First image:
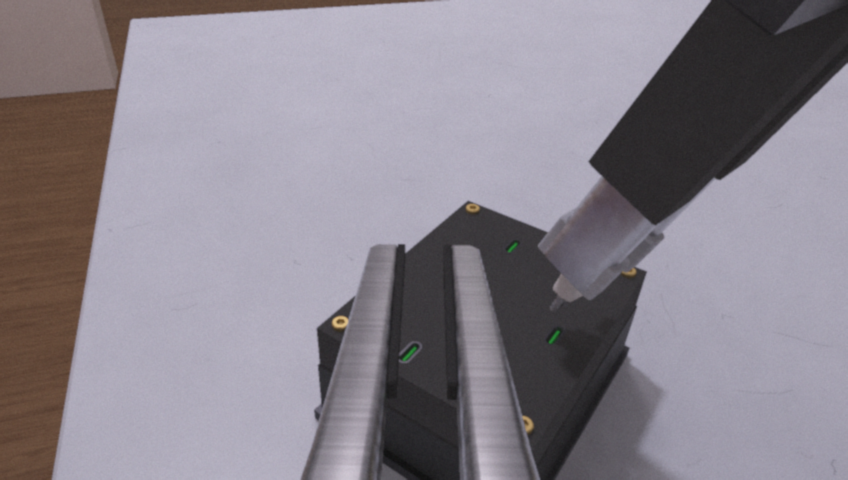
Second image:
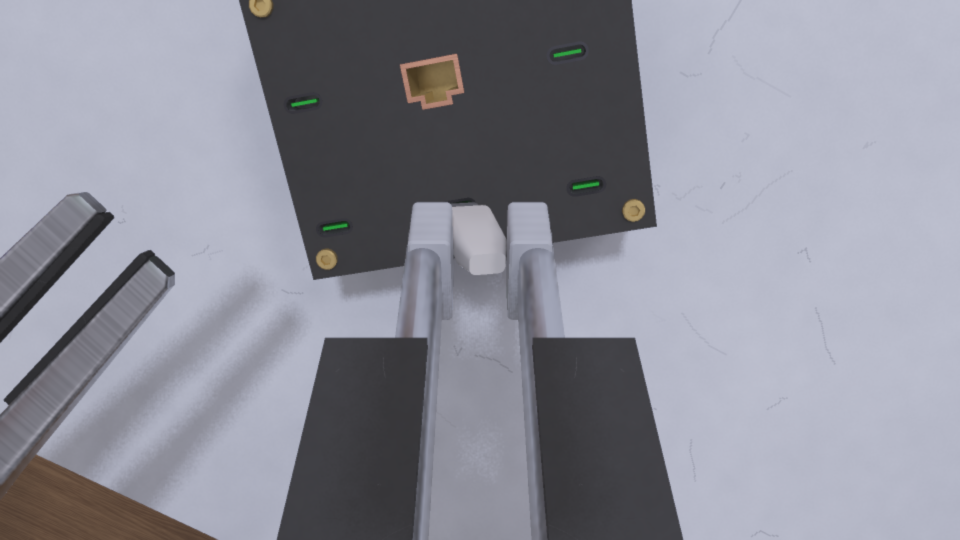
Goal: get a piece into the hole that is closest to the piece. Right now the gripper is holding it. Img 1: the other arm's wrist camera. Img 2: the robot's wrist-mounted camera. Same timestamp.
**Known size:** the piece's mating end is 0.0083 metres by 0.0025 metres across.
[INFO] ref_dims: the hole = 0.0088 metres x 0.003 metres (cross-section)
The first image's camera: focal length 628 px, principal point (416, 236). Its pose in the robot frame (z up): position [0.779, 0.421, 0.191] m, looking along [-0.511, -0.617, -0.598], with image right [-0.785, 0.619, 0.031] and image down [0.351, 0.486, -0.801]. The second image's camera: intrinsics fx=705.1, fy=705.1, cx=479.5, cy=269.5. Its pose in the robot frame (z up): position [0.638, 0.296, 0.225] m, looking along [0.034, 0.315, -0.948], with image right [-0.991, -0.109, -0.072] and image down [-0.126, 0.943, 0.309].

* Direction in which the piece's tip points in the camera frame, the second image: [-0.20, -0.48, 0.85]
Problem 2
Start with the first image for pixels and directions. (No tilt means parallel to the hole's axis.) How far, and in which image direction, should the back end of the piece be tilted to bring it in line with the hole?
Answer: 17° to the left
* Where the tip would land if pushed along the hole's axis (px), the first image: (552, 328)
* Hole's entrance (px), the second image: (457, 207)
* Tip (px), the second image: (461, 207)
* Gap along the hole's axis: 9.1 mm
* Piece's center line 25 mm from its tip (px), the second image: (482, 253)
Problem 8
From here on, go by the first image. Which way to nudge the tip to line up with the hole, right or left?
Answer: Right
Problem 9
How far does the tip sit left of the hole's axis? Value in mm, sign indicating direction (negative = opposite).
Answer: 1.1
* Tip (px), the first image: (557, 308)
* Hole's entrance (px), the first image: (554, 335)
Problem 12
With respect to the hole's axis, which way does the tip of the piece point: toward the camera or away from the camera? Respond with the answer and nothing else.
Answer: Toward
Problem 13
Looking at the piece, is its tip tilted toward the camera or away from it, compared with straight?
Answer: toward
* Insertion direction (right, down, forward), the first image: [-0.03, 0.80, 0.60]
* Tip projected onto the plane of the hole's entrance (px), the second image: (465, 199)
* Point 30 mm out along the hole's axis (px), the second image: (443, 238)
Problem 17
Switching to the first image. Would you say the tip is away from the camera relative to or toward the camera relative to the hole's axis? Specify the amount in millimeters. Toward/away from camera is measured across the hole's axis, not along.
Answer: Away, 2.8 mm
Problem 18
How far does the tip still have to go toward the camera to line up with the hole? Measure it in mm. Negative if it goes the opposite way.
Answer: 2.8
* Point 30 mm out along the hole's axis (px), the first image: (571, 263)
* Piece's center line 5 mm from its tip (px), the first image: (564, 296)
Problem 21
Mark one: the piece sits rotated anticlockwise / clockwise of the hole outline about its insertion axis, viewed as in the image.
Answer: clockwise
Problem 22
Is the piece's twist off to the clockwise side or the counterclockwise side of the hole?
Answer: clockwise
